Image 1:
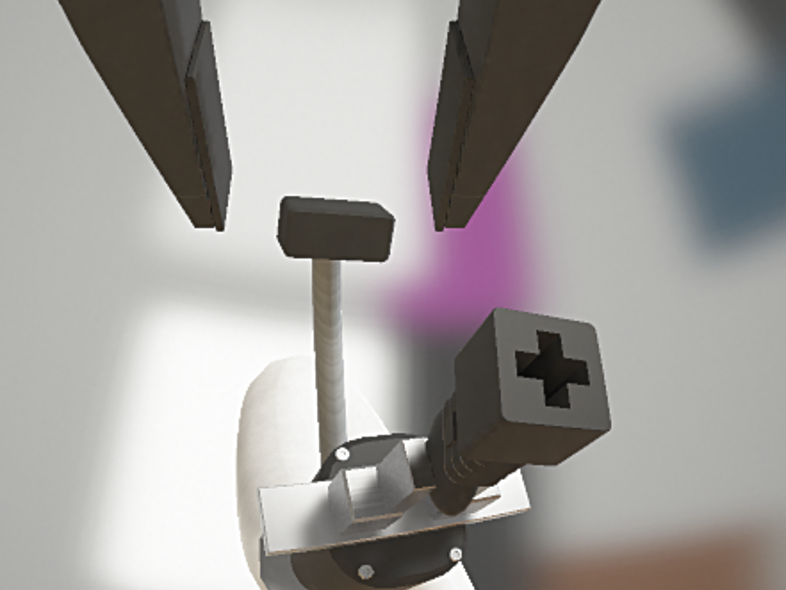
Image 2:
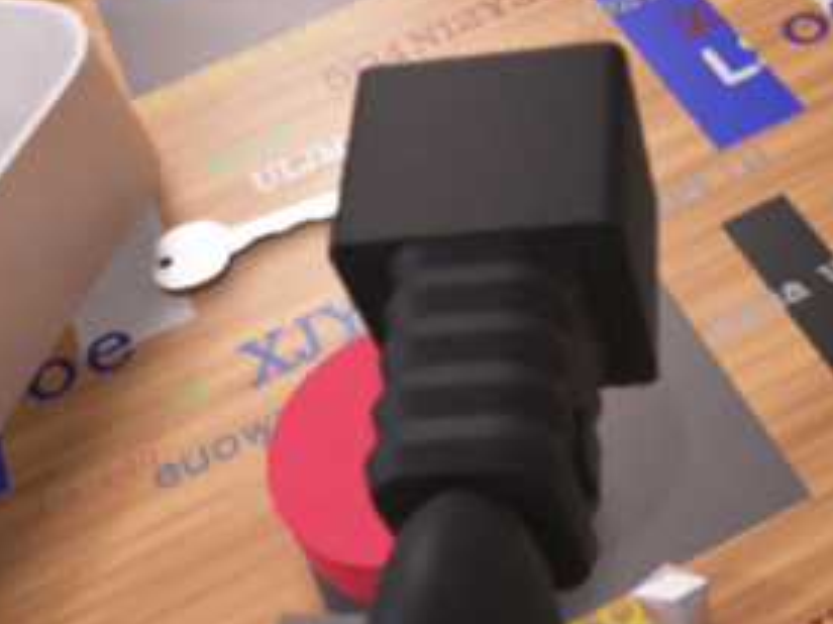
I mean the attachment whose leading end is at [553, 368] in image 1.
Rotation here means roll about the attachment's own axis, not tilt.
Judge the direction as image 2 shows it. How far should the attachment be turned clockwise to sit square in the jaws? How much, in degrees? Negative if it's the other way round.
13.9
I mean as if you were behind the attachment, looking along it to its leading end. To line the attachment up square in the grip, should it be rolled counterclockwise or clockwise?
clockwise
